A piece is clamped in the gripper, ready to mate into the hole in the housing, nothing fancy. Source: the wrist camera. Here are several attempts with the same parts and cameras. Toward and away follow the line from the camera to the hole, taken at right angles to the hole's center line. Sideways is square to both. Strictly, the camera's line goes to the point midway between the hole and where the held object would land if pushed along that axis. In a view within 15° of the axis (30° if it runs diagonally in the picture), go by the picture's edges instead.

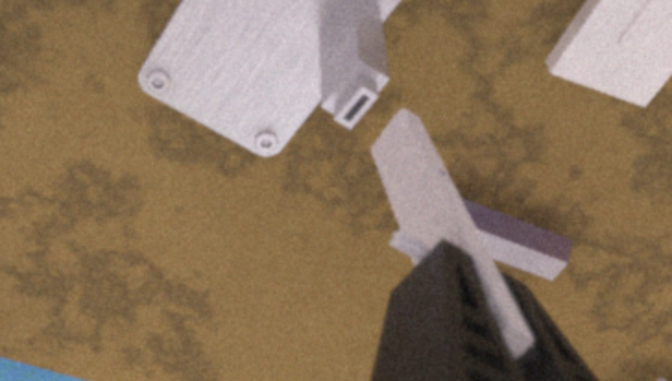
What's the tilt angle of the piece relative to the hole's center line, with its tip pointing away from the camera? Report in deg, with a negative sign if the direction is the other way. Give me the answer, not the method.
+9

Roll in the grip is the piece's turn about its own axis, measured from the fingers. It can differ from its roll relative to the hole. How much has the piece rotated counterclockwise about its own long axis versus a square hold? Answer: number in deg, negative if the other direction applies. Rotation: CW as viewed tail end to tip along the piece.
0

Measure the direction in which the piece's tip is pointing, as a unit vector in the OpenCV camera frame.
[0.02, -0.61, 0.80]

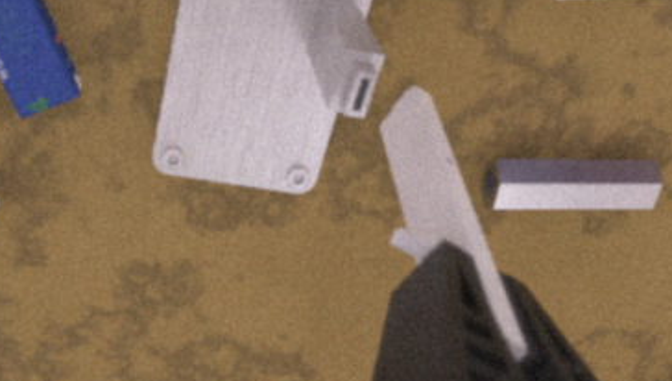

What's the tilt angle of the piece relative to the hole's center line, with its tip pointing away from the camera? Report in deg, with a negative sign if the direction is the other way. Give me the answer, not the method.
-1

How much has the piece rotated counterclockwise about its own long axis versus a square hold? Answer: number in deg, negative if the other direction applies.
0

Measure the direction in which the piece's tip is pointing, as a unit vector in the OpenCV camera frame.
[0.04, -0.67, 0.74]

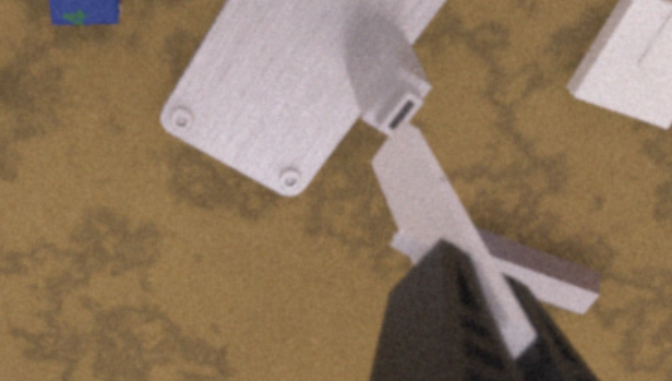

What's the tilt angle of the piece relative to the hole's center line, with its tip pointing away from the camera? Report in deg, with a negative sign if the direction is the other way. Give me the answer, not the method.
+3

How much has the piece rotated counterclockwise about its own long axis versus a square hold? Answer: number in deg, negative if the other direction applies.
0

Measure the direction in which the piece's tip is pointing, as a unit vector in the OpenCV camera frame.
[0.03, -0.57, 0.82]

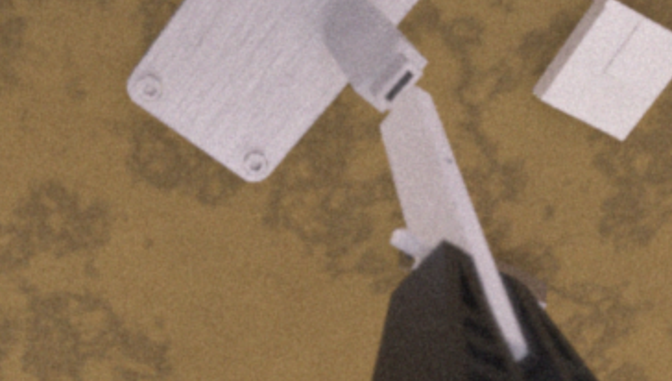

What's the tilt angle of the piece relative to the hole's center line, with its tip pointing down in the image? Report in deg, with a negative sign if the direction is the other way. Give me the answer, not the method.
-6

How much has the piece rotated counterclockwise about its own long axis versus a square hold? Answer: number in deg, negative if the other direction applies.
0

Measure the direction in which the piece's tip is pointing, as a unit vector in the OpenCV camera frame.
[0.04, -0.67, 0.74]

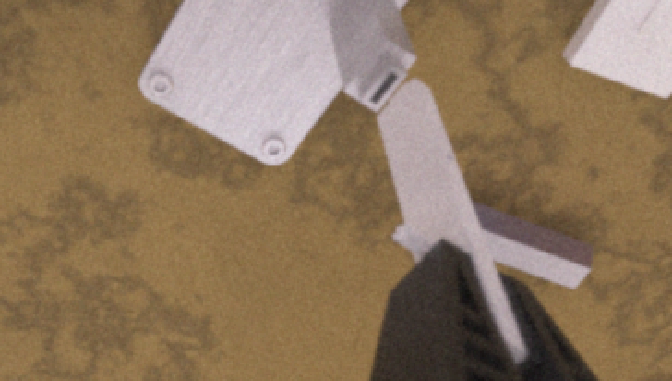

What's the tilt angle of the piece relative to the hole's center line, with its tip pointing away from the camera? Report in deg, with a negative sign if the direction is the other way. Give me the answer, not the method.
-2

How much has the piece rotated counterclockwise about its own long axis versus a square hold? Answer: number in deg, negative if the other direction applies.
-4

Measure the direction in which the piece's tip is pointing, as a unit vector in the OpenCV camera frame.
[0.04, -0.69, 0.72]

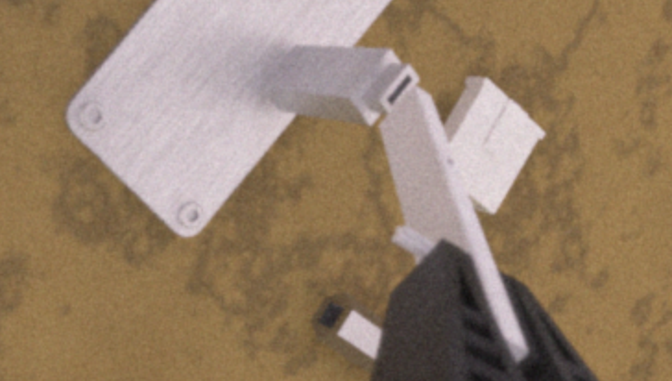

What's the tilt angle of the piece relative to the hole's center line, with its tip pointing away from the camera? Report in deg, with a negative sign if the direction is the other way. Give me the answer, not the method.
+26

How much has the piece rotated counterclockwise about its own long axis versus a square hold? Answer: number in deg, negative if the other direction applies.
-3

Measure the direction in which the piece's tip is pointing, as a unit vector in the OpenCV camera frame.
[0.04, -0.67, 0.74]
